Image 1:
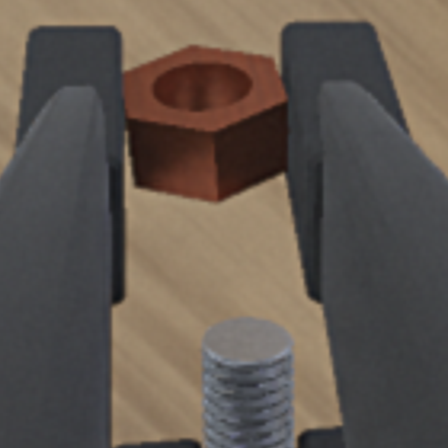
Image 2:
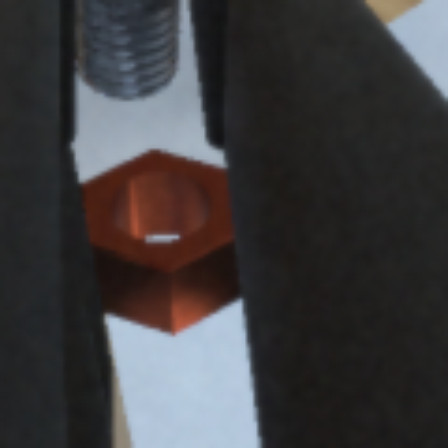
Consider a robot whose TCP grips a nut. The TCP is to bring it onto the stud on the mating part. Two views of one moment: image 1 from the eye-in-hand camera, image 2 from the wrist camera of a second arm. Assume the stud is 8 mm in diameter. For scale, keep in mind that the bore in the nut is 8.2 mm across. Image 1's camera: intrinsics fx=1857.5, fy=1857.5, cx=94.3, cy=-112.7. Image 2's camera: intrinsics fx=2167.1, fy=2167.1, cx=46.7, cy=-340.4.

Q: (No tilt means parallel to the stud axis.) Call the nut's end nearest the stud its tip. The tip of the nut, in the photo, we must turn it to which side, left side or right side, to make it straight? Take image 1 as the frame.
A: left

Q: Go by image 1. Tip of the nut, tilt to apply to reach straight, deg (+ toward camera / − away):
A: 7°

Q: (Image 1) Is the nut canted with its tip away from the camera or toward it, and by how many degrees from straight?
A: Tip away from the camera, 7°

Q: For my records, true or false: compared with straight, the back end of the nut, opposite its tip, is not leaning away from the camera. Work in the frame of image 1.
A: True

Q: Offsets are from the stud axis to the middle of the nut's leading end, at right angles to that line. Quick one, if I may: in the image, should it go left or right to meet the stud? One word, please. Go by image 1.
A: right

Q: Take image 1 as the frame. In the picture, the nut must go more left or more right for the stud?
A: More right

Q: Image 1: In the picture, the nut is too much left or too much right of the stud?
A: Too much left
